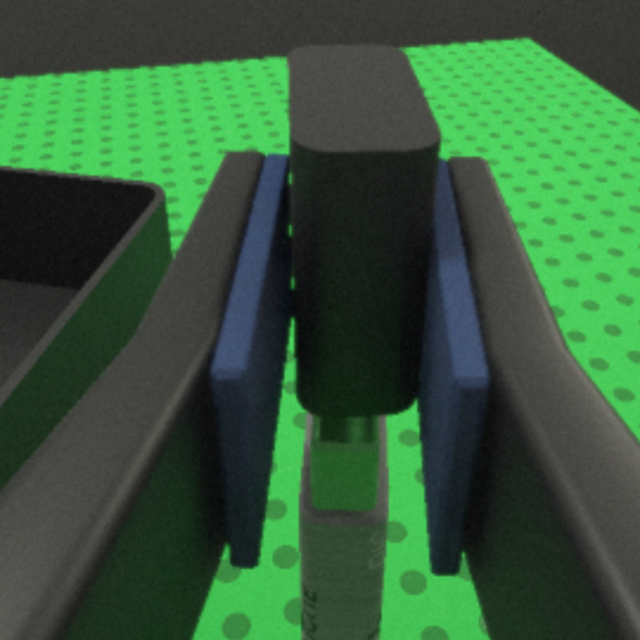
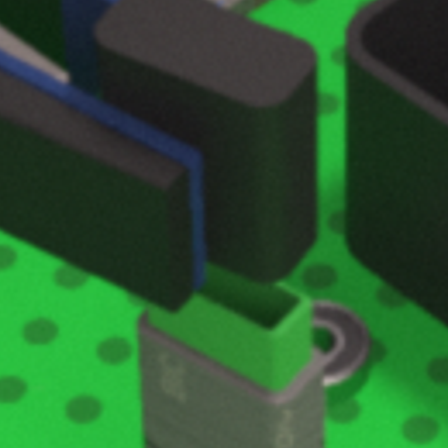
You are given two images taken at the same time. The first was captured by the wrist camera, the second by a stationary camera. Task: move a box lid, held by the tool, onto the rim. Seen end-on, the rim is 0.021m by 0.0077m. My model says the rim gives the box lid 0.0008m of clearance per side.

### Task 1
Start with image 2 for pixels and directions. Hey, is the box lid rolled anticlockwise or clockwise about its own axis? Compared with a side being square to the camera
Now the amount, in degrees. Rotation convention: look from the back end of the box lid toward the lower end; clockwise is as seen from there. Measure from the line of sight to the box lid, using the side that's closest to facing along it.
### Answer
33 degrees clockwise
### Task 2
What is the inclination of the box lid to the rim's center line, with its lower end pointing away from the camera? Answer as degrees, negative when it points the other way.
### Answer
0
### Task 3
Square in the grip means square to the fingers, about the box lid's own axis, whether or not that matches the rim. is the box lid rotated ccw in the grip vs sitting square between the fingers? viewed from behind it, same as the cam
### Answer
yes
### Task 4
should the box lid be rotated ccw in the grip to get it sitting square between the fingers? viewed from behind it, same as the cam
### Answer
no
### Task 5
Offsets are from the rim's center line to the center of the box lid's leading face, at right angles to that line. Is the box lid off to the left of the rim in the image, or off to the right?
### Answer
It's off to the left.
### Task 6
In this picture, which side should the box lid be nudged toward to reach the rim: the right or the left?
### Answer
It should be nudged toward the right.
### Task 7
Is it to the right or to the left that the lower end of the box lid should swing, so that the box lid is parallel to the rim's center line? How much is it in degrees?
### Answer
0 degrees
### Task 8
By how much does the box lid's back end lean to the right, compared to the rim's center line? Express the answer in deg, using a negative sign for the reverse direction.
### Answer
0
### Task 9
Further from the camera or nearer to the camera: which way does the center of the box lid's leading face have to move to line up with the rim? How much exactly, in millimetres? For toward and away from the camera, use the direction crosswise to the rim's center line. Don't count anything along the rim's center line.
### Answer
1.2 mm nearer
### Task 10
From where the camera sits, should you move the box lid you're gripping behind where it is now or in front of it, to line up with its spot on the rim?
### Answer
In front
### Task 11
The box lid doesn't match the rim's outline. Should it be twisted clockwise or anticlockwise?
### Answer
clockwise
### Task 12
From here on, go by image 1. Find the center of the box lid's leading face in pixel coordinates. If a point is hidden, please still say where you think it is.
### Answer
(349, 333)
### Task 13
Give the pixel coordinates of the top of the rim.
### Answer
(347, 384)
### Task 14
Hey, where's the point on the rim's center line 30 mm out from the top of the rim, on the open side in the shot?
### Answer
(352, 166)
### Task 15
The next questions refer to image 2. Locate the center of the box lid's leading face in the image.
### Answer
(212, 221)
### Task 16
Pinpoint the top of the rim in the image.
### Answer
(227, 283)
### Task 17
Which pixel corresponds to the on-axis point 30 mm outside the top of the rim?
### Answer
(221, 107)
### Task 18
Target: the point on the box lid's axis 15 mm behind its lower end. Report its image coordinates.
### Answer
(209, 133)
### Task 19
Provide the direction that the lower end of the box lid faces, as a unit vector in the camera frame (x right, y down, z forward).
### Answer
[-0.02, 0.79, 0.61]
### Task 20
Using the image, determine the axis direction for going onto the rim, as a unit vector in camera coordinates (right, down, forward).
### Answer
[-0.02, 0.79, 0.61]
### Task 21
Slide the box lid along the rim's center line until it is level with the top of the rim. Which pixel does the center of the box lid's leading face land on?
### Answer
(214, 276)
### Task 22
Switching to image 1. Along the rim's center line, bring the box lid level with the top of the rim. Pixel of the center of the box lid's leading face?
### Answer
(347, 396)
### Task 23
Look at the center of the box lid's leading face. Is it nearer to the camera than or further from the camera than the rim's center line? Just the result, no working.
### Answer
nearer
